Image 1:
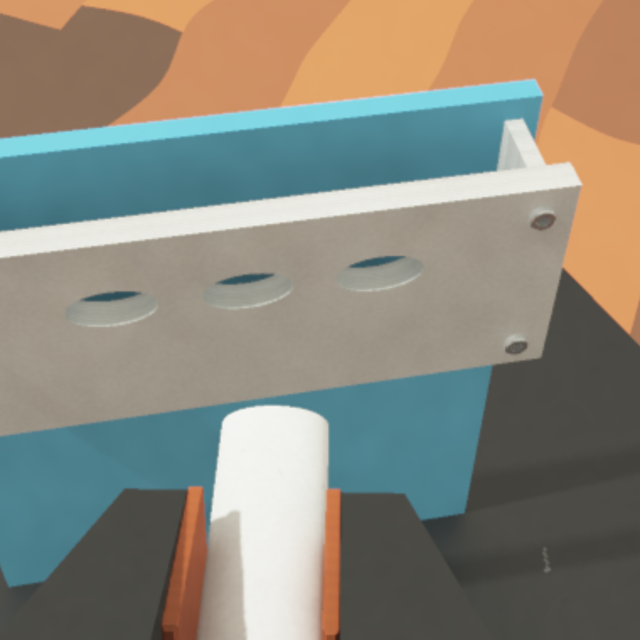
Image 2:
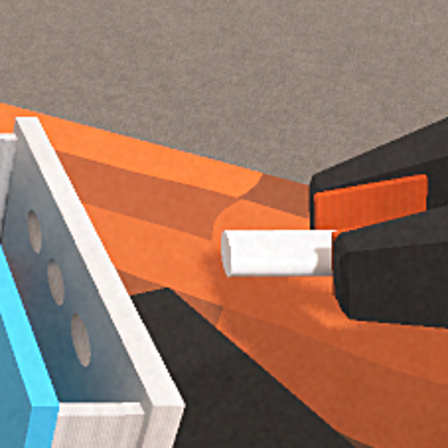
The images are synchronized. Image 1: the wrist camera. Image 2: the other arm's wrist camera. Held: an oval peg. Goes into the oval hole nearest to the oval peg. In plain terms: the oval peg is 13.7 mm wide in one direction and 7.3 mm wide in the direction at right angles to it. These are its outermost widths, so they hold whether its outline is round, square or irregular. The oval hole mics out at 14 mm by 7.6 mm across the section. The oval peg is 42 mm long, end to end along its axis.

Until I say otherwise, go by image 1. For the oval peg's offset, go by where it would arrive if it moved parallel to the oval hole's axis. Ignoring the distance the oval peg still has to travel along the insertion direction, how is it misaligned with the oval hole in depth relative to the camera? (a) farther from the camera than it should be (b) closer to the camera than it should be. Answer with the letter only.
b
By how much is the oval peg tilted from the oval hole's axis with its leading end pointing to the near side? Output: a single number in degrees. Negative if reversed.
-8
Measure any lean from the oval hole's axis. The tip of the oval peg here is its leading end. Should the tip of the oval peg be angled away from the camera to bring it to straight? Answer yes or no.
no
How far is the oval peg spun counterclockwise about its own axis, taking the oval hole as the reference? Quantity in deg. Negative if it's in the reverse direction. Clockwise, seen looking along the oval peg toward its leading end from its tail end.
0
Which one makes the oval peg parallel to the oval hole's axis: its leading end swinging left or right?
Left
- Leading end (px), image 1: [275, 425]
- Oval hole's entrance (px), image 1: [248, 291]
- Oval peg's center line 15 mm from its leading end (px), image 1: [268, 521]
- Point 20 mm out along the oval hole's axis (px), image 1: [267, 396]
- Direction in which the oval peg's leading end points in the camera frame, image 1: [0.03, -0.61, 0.79]
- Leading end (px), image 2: [226, 253]
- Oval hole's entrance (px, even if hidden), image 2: [79, 281]
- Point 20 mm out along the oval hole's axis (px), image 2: [172, 280]
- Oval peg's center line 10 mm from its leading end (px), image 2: [277, 253]
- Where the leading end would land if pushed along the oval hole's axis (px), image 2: [85, 254]
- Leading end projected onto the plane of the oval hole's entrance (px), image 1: [244, 261]
